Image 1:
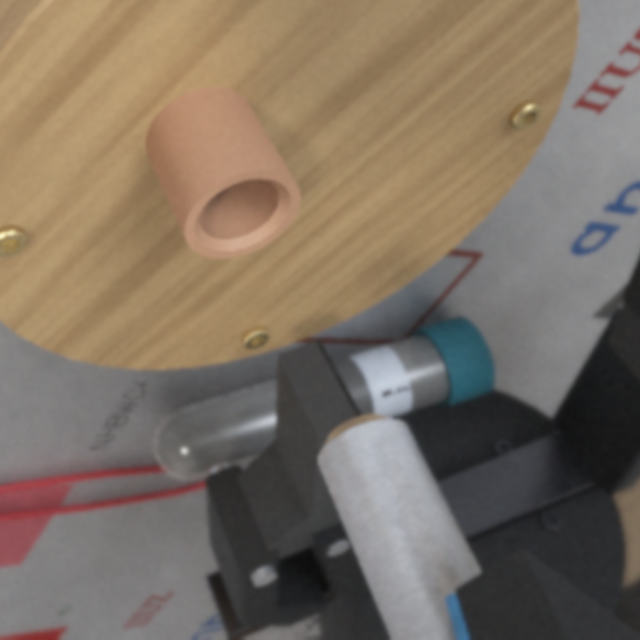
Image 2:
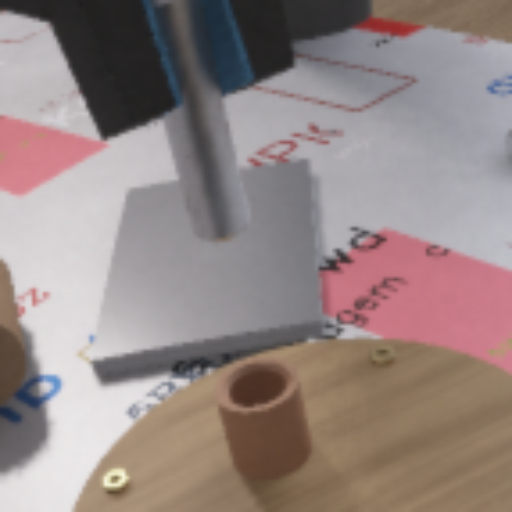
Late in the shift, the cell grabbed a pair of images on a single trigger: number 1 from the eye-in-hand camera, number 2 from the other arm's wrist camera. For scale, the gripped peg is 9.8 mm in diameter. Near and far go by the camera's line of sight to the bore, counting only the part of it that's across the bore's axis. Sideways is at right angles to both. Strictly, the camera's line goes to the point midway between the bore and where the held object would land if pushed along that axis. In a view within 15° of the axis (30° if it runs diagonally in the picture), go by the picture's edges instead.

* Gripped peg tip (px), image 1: (356, 432)
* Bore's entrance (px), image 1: (243, 216)
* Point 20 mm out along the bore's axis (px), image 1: (308, 342)
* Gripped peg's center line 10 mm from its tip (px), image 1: (399, 524)
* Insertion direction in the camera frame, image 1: [-0.30, -0.68, 0.67]
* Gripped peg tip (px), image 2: (223, 231)
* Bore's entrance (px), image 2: (256, 383)
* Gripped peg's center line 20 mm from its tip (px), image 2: (195, 122)
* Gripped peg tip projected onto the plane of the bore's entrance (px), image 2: (256, 383)
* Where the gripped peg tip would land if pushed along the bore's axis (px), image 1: (243, 215)
